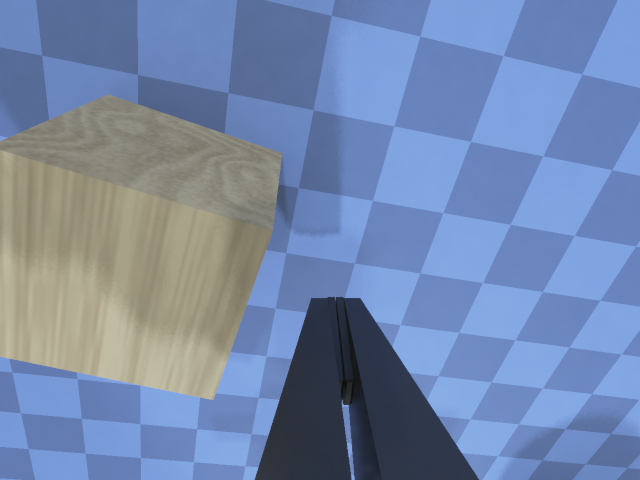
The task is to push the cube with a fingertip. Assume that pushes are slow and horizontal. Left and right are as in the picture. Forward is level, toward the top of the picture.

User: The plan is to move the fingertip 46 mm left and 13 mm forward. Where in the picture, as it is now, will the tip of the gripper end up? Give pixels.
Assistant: (160, 274)

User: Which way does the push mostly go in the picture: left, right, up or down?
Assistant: left

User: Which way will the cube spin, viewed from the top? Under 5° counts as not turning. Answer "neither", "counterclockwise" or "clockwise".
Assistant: clockwise

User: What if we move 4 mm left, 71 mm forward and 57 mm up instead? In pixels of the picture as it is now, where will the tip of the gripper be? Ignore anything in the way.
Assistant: (353, 47)

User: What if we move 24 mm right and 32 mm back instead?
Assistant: (408, 384)
